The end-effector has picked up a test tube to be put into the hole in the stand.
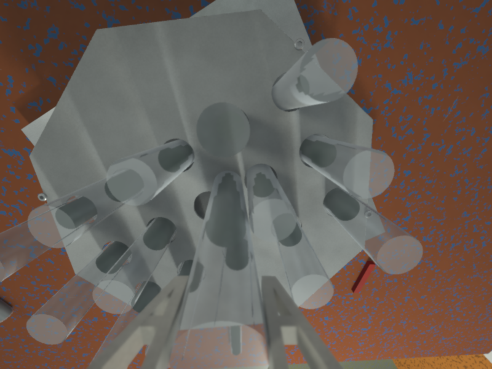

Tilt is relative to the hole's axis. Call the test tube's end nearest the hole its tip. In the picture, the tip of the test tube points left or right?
left
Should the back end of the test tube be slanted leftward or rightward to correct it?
It should be slanted leftward.
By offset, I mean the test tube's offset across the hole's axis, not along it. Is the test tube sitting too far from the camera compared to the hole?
No
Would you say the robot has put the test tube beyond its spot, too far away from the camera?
No
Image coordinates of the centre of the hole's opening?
(209, 206)
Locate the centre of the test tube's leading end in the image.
(228, 184)
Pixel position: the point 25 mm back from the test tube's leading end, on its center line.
(227, 196)
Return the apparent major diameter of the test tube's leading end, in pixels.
26
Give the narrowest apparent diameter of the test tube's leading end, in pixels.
24
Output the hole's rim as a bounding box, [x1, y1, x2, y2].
[193, 191, 225, 220]
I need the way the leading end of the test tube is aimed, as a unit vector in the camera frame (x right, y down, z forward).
[-0.05, -0.30, 0.95]
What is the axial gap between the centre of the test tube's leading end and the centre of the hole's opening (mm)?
0.6
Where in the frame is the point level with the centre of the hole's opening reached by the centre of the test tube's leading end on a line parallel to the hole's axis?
(228, 183)
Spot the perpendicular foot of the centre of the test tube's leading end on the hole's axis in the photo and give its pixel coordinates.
(209, 206)
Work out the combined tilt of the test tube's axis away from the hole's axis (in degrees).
3
